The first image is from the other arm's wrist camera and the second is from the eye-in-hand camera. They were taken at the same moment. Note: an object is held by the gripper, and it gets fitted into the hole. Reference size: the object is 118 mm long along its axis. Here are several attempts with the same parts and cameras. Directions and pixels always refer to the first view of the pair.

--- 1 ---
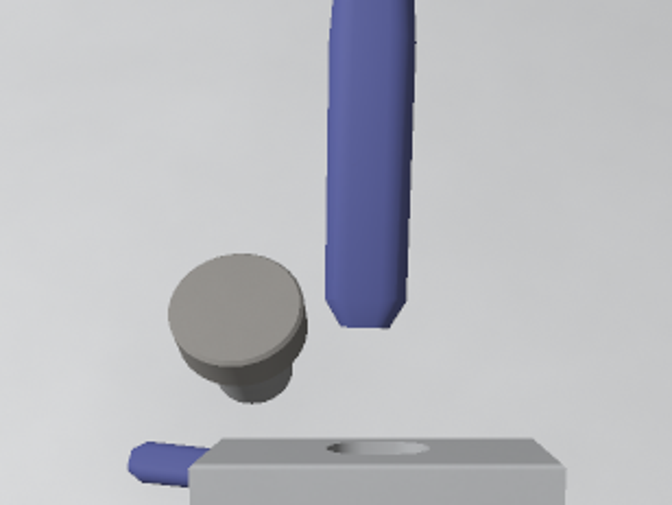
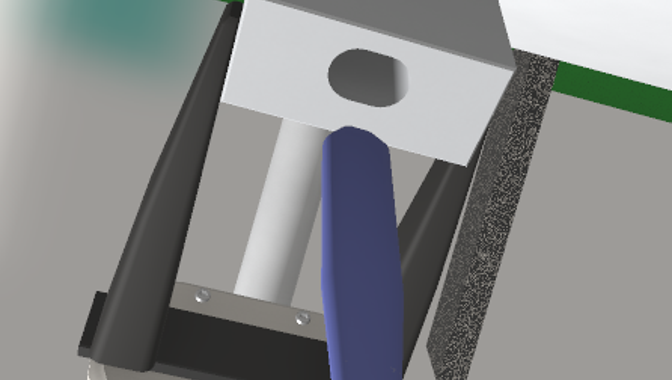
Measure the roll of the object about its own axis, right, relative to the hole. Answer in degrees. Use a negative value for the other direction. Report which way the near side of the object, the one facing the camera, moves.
-2.6
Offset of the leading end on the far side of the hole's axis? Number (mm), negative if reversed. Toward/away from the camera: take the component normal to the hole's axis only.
-1.9
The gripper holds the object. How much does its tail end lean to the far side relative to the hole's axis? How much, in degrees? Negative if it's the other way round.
0.7
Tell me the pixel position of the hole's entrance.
(378, 447)

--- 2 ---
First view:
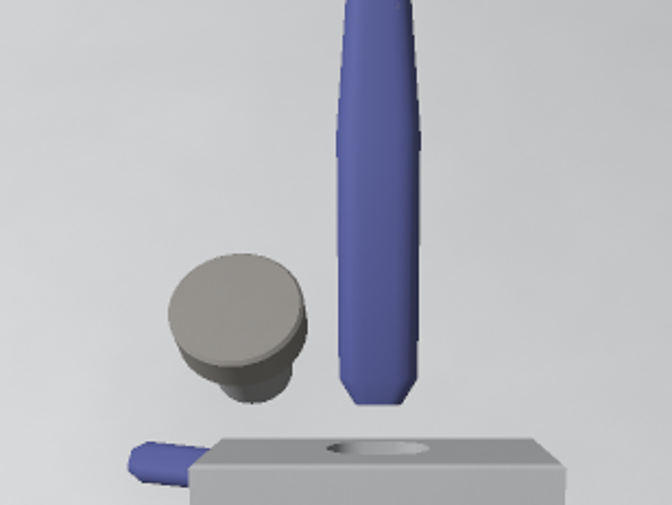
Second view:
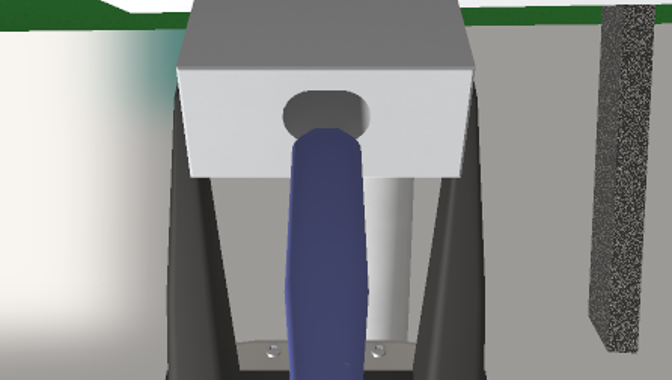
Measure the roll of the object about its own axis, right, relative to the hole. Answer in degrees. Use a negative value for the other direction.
0.0
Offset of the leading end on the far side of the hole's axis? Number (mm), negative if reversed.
0.0
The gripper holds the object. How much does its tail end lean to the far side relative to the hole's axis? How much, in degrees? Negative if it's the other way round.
0.0
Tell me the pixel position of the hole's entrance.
(378, 447)

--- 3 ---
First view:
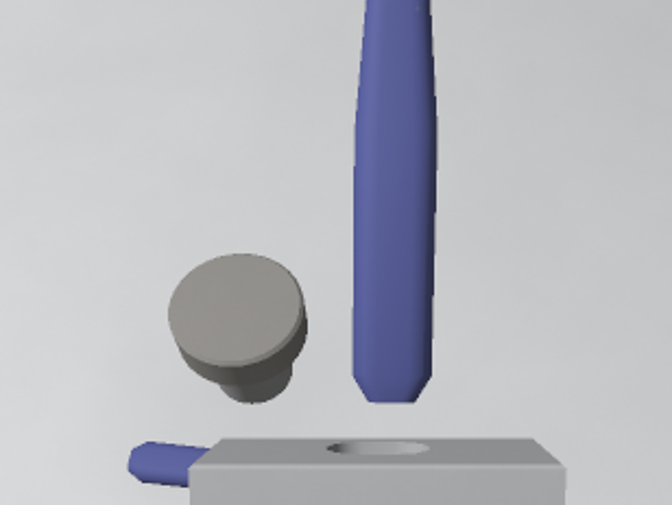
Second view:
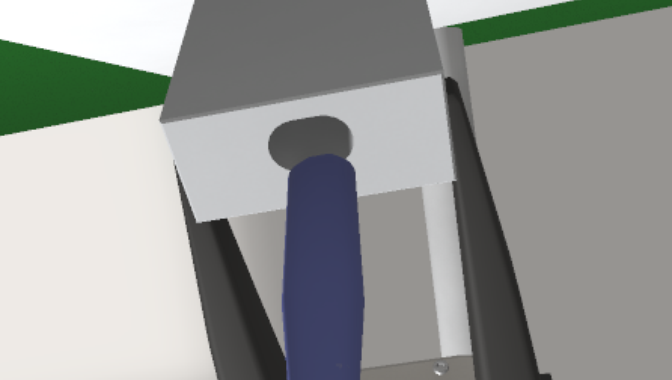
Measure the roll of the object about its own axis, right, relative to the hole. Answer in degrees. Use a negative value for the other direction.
-0.2
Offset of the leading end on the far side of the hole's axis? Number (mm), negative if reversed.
-0.4
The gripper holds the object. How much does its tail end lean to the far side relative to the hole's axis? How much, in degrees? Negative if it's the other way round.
2.5
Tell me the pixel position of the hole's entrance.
(378, 447)
